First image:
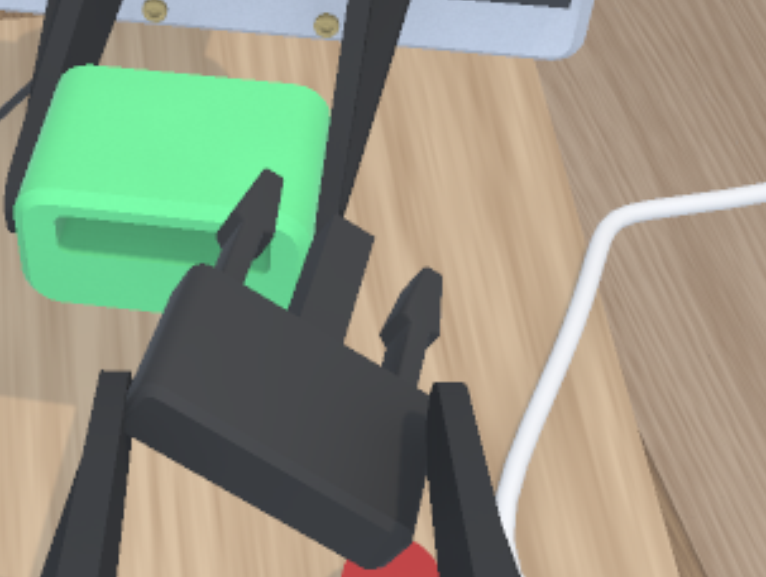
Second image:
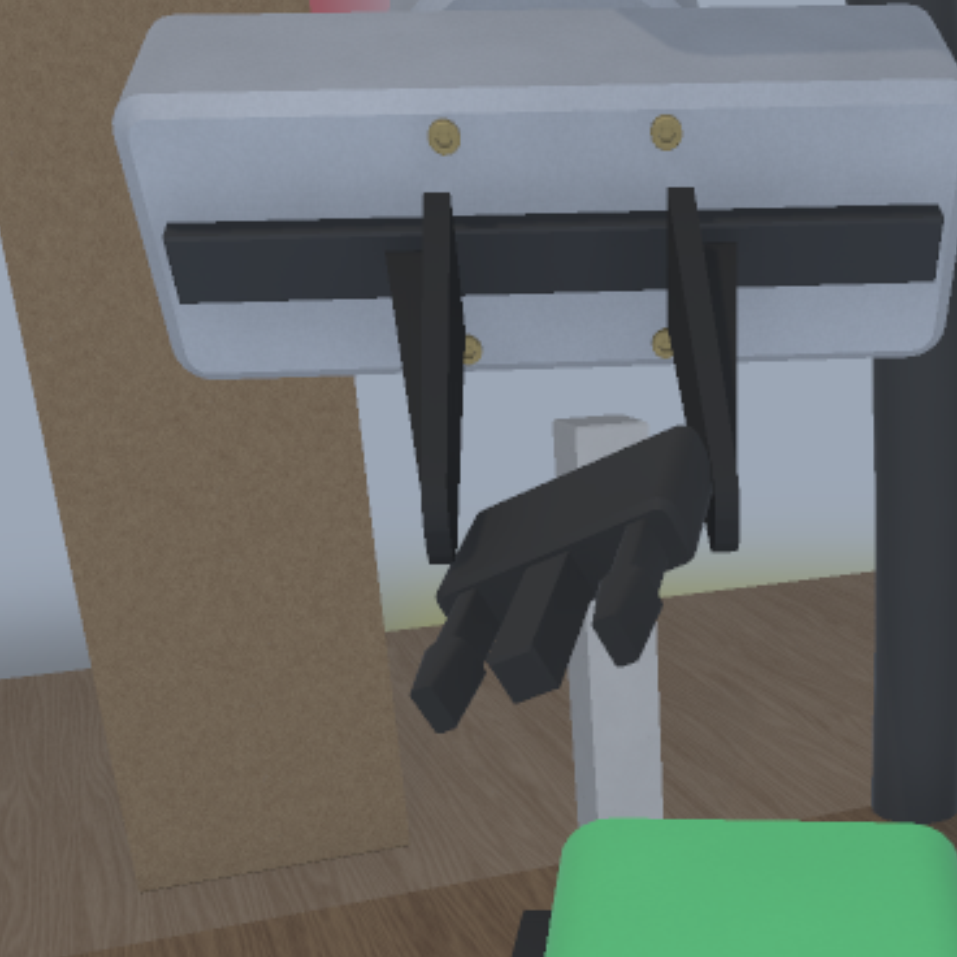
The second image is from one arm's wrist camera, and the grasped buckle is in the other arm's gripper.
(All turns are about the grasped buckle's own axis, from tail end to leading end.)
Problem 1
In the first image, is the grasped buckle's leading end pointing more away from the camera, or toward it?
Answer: Away
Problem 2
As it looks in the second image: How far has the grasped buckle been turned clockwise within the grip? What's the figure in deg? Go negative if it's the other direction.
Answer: -27.0
